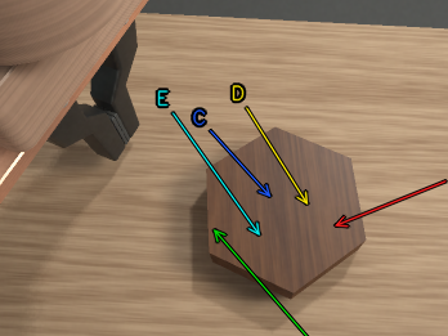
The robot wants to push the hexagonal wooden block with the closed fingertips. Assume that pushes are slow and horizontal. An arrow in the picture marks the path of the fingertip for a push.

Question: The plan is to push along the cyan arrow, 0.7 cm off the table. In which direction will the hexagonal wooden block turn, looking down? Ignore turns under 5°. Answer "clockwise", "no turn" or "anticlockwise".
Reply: anticlockwise
